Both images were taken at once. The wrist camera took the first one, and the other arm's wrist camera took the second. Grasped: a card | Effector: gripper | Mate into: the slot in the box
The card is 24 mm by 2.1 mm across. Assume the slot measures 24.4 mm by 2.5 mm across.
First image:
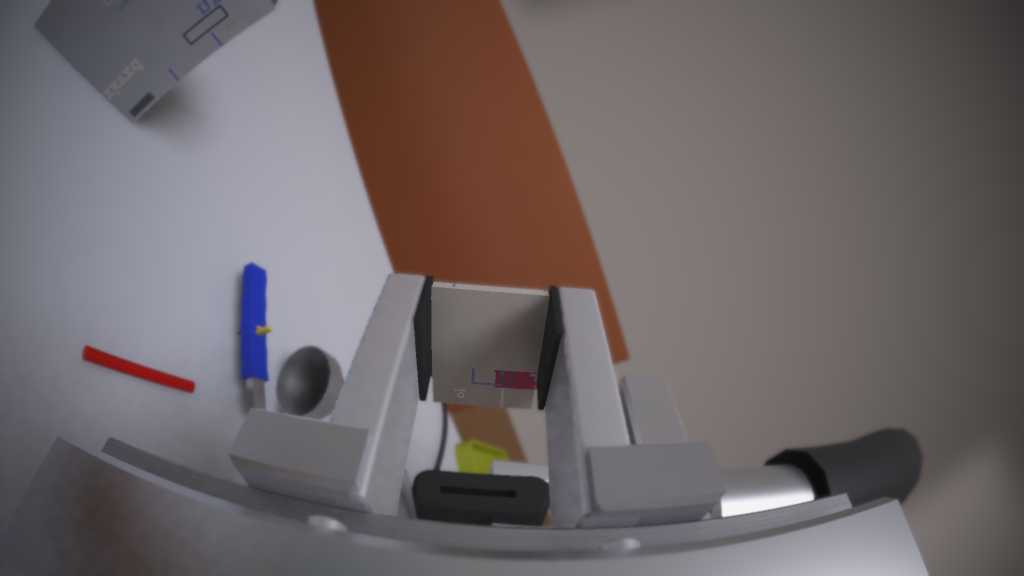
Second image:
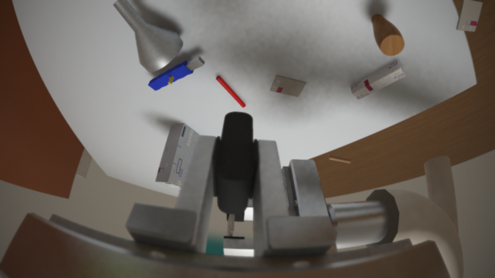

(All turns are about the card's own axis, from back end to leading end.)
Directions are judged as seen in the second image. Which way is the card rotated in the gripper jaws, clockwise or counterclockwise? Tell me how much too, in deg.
0°
